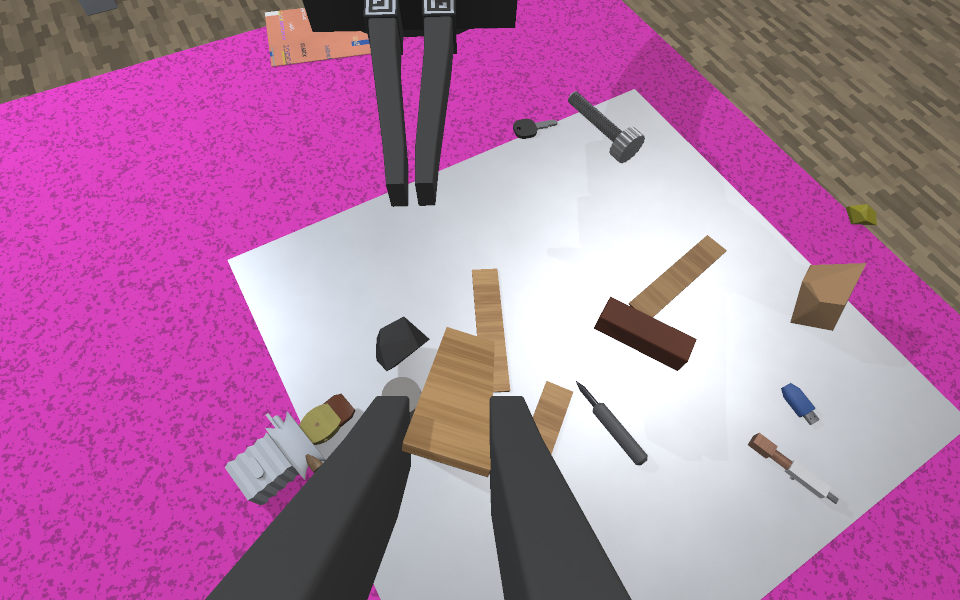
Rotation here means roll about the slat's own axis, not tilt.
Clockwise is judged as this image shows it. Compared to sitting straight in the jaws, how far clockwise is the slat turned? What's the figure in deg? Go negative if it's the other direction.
18

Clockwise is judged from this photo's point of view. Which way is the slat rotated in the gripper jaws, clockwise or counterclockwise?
Clockwise

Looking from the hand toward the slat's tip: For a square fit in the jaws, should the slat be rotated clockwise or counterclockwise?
Counterclockwise
